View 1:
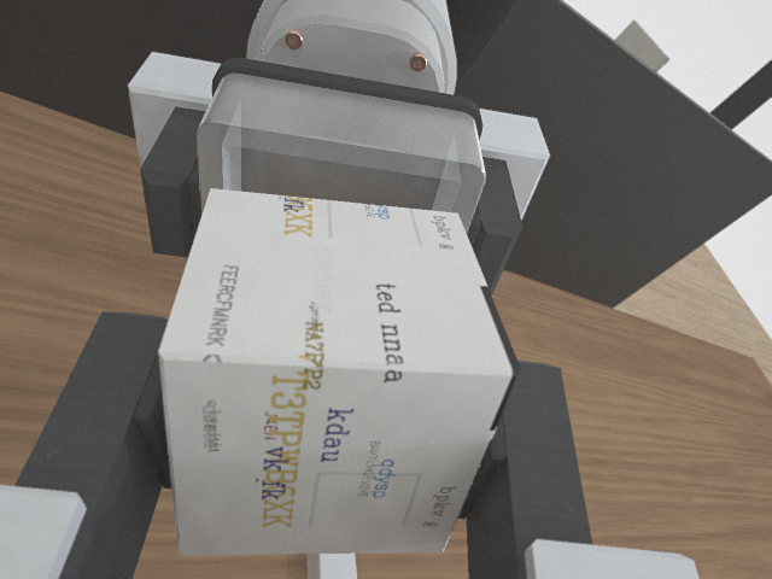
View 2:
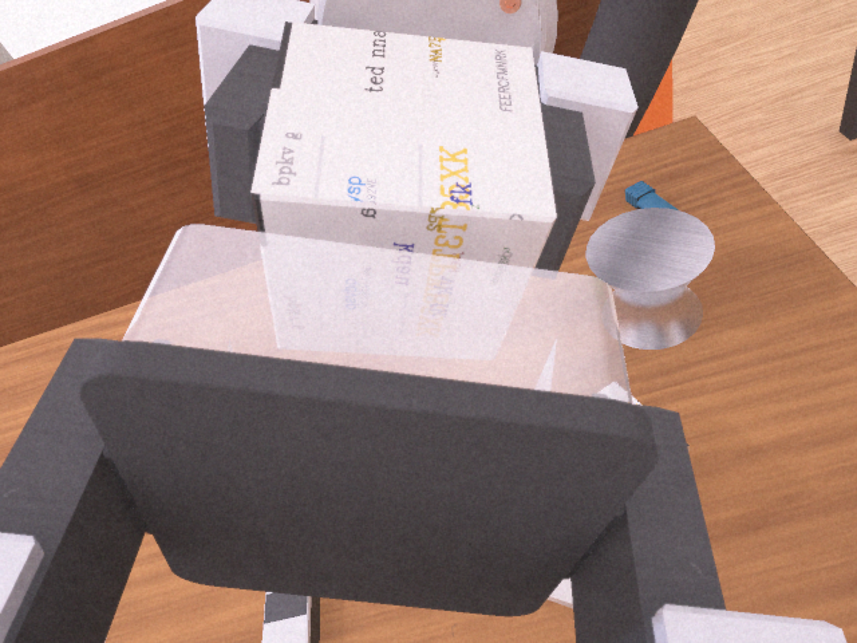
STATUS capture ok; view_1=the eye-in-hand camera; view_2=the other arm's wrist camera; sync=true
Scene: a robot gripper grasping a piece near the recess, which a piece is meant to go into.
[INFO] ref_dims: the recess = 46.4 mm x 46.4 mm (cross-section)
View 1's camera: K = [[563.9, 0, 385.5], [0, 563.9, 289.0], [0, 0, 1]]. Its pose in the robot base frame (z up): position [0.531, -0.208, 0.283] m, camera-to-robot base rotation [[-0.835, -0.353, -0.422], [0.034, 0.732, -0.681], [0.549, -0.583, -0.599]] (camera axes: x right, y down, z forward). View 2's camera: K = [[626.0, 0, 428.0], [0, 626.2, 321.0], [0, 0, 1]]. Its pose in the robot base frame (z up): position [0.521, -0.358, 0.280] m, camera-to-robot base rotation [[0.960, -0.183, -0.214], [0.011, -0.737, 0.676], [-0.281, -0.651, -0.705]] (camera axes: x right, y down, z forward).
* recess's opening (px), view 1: (331, 252)
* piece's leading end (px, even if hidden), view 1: (326, 296)
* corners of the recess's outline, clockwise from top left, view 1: (221, 144), (461, 182), (412, 332), (227, 309)
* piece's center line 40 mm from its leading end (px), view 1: (330, 469)
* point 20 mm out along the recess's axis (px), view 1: (323, 320)
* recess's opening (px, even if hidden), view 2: (384, 380)
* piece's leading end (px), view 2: (396, 295)
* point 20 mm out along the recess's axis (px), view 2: (396, 289)
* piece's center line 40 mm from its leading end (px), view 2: (400, 132)
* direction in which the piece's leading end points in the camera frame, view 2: [0.00, 0.85, -0.53]
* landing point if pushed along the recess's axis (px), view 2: (385, 370)
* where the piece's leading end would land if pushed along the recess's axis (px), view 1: (332, 243)
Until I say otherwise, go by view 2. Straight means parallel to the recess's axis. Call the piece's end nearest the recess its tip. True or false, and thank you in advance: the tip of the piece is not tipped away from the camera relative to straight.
False
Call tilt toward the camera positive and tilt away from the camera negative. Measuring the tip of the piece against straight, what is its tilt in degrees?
-9°
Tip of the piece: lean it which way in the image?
Left
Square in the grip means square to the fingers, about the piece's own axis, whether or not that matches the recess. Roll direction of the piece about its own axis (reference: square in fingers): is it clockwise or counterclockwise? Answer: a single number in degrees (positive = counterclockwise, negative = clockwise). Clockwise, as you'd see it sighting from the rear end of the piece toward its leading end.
-1
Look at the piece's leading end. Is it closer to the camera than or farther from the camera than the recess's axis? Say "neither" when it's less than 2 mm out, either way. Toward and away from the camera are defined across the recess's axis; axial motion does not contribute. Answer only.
closer
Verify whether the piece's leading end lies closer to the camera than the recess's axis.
yes
